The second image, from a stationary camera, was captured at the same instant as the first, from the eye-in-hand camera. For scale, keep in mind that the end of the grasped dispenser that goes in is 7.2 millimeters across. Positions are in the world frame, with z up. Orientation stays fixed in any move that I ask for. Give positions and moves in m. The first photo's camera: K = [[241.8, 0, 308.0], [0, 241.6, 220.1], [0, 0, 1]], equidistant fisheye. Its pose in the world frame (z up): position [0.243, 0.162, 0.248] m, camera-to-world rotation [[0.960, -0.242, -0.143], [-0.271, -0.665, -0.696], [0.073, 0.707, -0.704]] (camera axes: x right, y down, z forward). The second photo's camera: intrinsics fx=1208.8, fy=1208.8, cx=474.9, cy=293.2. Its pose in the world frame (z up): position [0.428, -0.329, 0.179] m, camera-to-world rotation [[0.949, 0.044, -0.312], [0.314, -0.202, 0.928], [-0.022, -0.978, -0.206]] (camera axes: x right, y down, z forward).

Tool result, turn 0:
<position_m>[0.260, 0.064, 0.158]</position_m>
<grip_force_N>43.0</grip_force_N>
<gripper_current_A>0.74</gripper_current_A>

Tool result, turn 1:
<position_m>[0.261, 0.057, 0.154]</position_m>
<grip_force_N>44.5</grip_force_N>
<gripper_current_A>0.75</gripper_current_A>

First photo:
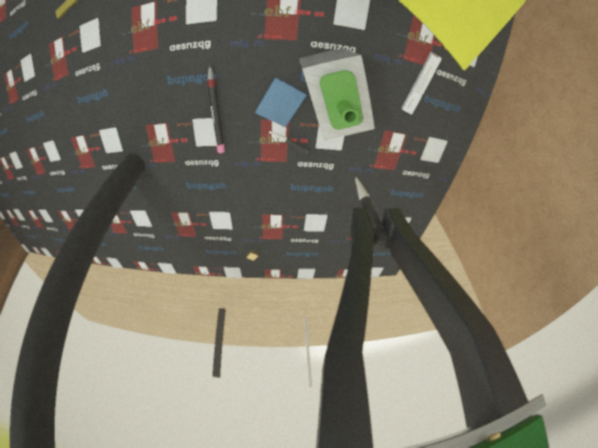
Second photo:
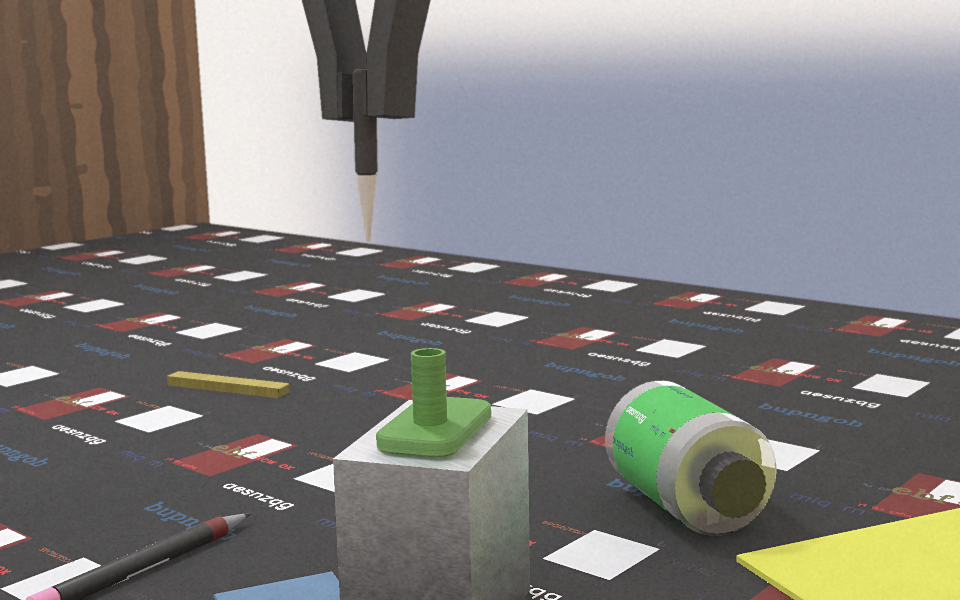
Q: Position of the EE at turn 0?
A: [0.260, 0.064, 0.158]
